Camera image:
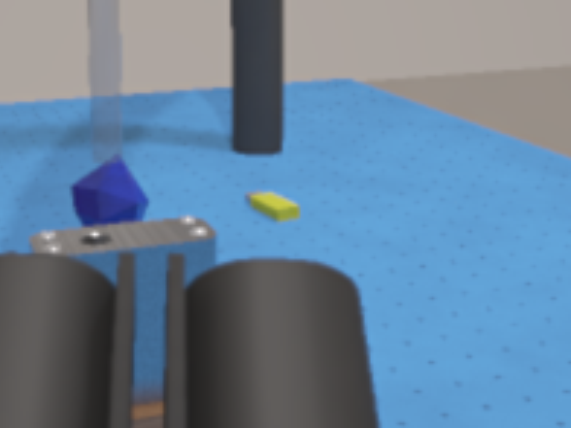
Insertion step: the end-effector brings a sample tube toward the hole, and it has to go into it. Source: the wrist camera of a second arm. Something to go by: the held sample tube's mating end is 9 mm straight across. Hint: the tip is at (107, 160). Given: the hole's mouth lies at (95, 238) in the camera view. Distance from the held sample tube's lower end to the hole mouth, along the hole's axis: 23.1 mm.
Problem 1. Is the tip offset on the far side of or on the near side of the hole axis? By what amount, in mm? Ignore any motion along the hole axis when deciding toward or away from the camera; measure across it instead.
Unclear from this view: probably between 3.0 mm to the near side and 7.0 mm to the far side. I'd look again from closer, or from another side.
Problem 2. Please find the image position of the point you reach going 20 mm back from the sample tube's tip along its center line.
(105, 93)
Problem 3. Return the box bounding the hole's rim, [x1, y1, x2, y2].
[79, 233, 111, 244]
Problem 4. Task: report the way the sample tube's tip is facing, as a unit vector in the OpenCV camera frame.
[0.01, 0.98, 0.20]
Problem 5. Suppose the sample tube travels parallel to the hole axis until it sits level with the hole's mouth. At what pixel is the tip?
(108, 235)
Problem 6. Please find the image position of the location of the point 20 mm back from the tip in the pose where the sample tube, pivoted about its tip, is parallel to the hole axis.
(105, 93)
